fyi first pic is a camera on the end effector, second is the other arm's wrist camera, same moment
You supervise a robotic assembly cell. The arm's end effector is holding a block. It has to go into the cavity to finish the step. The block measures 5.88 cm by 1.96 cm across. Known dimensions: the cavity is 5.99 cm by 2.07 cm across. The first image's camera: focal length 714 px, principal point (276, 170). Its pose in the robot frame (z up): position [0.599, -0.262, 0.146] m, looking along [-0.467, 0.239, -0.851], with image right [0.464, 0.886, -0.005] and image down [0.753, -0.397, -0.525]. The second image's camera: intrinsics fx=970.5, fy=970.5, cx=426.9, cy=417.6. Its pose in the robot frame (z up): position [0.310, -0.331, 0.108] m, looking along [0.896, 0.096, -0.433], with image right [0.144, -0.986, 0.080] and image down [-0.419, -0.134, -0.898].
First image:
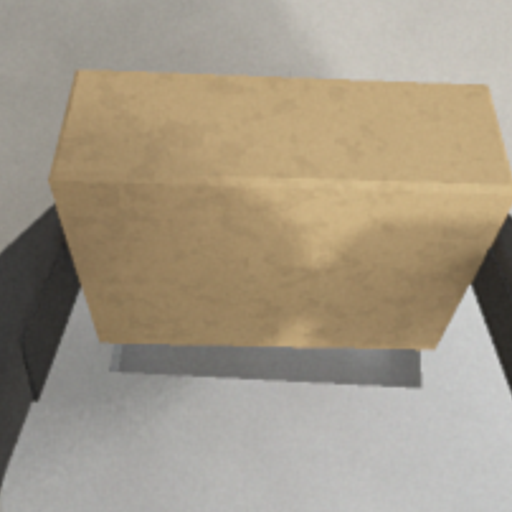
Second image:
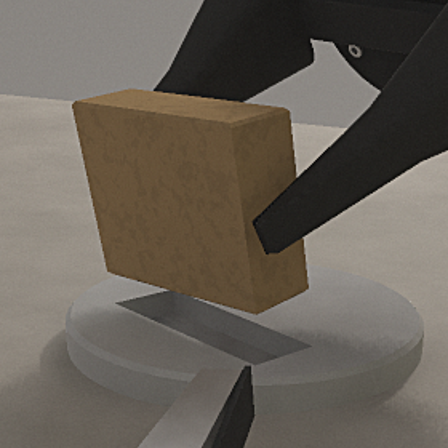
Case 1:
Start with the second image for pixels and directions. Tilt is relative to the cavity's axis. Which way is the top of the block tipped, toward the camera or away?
toward
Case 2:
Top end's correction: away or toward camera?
away
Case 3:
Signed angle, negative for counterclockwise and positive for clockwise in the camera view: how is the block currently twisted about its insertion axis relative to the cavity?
-3°
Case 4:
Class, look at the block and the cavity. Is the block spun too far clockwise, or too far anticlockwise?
anticlockwise
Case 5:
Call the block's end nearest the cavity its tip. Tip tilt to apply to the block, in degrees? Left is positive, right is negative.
+7°
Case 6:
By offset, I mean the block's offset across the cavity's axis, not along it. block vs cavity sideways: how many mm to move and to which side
1 mm, right
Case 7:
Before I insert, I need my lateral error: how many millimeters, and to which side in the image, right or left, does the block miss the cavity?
1 mm, left
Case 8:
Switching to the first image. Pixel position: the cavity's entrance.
(267, 327)
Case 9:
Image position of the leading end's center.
(269, 298)
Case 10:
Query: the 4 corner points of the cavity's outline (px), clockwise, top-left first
(126, 271), (416, 286), (422, 388), (108, 371)
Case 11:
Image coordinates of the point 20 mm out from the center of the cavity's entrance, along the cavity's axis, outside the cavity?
(265, 288)
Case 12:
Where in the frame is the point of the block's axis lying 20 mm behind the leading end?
(274, 238)
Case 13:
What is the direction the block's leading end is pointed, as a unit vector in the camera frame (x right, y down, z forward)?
[-0.05, 0.62, 0.78]
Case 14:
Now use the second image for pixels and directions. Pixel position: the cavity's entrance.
(210, 324)
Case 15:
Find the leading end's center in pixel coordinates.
(205, 282)
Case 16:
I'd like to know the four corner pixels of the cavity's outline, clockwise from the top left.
(114, 303), (173, 289), (312, 346), (254, 365)
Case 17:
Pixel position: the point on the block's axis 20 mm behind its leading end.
(193, 211)
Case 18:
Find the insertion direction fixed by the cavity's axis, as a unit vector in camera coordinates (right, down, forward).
[-0.08, 0.90, 0.43]
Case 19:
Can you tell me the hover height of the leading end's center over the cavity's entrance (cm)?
1.2 cm
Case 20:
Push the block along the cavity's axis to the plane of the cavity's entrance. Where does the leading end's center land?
(205, 324)
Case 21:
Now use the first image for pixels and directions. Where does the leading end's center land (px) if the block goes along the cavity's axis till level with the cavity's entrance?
(270, 321)
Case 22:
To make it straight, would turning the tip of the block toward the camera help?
No
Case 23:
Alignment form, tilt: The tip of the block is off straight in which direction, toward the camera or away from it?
The tip is off straight by 7° toward the camera.
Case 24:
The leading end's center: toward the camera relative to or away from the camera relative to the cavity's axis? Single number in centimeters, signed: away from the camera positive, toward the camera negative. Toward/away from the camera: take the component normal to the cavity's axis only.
0.1
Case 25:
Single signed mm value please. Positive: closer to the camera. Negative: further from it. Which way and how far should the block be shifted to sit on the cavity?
1
